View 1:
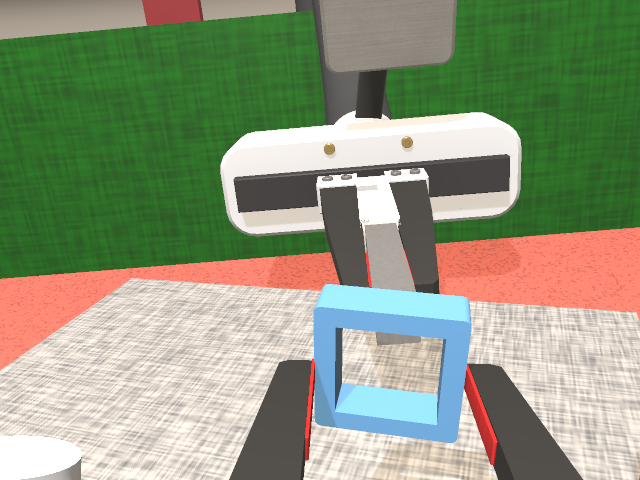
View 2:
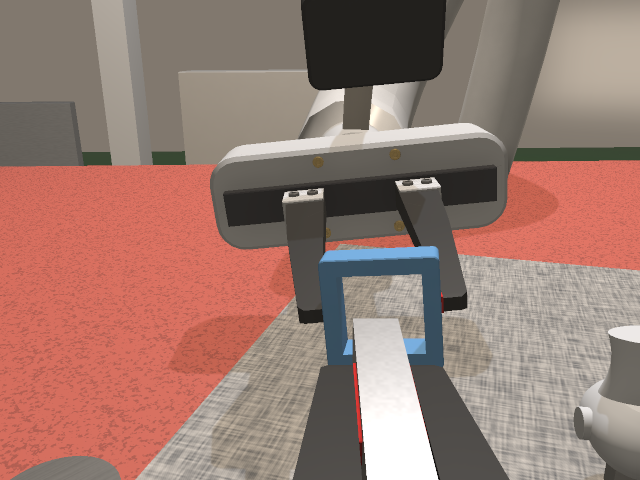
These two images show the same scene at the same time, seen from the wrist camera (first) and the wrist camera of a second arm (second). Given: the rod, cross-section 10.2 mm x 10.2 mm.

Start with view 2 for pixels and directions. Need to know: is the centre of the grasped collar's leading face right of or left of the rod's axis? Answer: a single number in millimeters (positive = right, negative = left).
+2
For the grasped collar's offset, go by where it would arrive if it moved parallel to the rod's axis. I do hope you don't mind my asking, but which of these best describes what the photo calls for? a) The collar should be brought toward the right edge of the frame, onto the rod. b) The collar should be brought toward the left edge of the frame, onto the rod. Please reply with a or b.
b
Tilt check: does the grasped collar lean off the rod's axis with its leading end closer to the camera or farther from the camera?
Closer
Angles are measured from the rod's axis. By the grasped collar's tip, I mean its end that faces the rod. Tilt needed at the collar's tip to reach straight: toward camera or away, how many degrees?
Away, 6°
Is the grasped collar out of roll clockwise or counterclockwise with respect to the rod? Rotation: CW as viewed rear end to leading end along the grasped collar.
Clockwise
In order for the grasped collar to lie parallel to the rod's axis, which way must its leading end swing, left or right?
Right
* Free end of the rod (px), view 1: x=397, y=324
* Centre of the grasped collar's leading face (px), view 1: x=391, y=349
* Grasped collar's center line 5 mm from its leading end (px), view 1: x=389, y=364
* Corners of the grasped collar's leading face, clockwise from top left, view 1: x=322, y=282, x=470, y=296, x=455, y=412, x=323, y=396
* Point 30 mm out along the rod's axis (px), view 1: x=413, y=405
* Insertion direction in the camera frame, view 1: [0.02, -0.34, 0.94]
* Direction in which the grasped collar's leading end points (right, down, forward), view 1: [0.18, -0.42, 0.89]
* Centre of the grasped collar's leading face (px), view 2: x=381, y=315
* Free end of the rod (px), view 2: x=374, y=338
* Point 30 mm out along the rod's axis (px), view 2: x=366, y=284
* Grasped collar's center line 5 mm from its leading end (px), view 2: x=382, y=308
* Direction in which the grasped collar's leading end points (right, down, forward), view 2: [-0.17, 0.26, -0.95]
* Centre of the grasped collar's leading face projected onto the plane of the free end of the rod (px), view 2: x=385, y=337
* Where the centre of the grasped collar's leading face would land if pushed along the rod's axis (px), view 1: x=387, y=325
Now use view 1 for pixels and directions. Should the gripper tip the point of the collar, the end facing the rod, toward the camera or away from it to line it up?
Away from it
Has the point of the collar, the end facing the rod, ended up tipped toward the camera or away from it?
Toward the camera
